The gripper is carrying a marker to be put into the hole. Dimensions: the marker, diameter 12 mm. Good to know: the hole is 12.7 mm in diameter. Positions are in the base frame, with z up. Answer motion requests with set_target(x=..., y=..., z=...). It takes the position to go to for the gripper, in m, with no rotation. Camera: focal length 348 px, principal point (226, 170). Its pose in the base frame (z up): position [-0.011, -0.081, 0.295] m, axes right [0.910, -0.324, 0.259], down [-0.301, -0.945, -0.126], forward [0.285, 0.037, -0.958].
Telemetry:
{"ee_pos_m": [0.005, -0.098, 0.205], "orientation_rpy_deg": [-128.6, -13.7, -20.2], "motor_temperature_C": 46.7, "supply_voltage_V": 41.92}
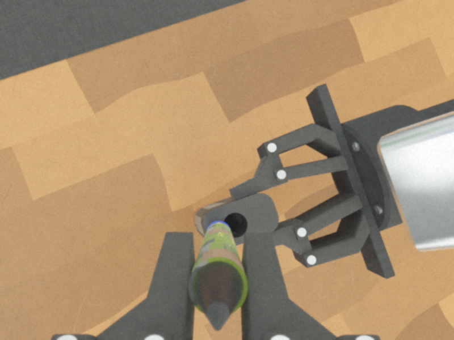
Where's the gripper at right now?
[0.005, -0.098, 0.205]
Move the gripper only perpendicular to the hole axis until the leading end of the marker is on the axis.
set_target(x=0.015, y=-0.098, z=0.206)
